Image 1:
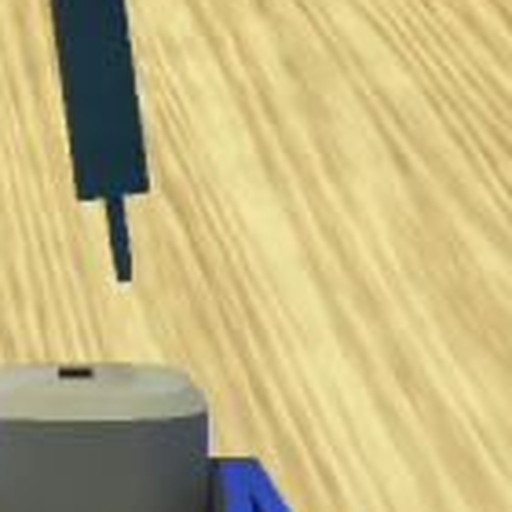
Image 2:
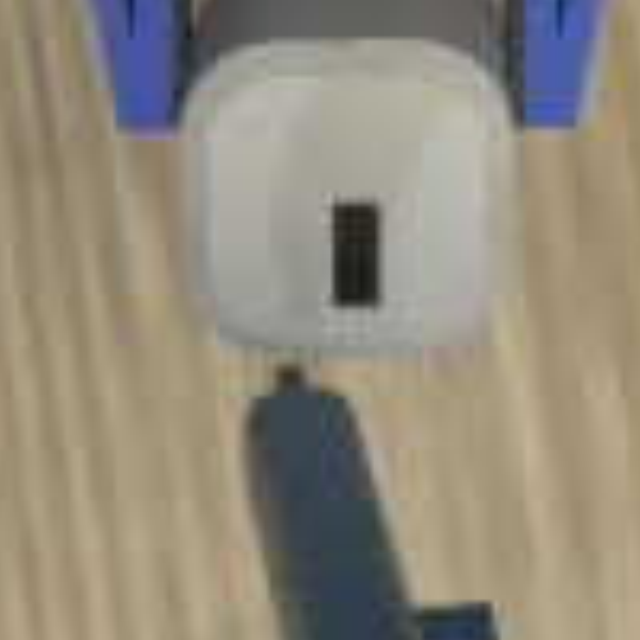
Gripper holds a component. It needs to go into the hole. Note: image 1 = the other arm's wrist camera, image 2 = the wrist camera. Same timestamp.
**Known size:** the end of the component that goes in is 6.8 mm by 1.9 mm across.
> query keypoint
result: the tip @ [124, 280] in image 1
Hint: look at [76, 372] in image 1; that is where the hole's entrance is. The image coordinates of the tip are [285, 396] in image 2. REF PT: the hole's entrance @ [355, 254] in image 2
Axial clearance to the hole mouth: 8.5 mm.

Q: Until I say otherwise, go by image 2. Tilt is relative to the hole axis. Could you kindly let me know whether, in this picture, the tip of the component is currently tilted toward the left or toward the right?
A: The tip is tilted toward the left.

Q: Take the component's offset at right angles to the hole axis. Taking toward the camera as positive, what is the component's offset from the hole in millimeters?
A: -8 mm
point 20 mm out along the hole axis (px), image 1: [76, 171]
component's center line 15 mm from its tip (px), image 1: [104, 134]
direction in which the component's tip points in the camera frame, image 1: [0.13, 0.99, 0.07]
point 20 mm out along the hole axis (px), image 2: [353, 367]
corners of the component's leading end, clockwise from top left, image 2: [275, 365], [294, 364], [295, 428], [276, 429]
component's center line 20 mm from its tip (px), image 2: [319, 523]
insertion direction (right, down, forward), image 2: [0.02, -0.38, 0.93]
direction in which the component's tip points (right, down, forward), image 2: [-0.11, -0.38, 0.92]
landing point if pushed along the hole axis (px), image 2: [288, 348]
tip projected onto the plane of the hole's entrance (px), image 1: [124, 362]

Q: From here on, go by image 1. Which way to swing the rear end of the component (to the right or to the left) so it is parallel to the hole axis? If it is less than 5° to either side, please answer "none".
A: right

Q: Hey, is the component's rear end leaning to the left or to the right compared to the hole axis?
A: left
